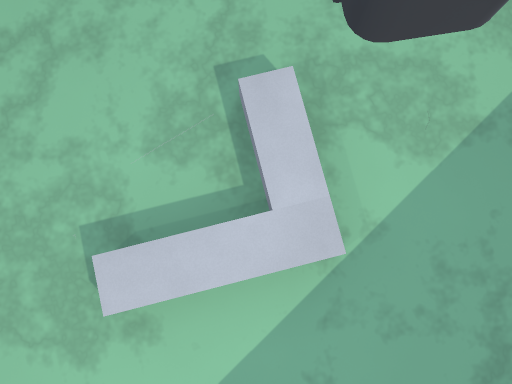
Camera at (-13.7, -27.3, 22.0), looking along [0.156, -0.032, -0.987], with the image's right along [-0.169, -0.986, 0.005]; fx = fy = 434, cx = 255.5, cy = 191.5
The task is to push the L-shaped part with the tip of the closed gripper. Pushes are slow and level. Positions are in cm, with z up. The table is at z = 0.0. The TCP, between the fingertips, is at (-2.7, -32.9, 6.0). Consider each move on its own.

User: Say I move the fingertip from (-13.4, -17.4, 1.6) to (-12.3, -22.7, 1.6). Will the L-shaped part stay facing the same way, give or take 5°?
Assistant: Yes

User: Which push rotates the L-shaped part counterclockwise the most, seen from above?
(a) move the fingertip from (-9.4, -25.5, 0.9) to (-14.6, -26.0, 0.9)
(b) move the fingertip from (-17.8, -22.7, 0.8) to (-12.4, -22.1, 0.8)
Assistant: (a)
